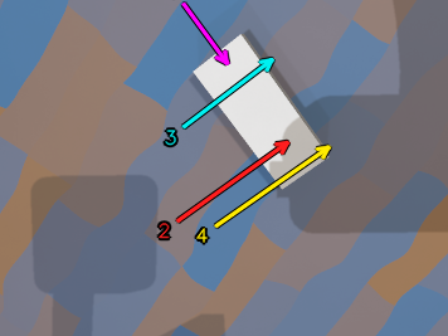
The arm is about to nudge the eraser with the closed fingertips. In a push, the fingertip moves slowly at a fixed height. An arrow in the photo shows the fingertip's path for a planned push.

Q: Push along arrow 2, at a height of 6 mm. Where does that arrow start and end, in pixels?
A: From (178, 220) to (287, 142)

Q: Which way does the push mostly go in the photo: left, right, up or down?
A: right

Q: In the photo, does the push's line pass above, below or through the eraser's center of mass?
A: Below it

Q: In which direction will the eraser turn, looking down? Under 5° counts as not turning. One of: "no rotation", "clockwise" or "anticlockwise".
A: anticlockwise
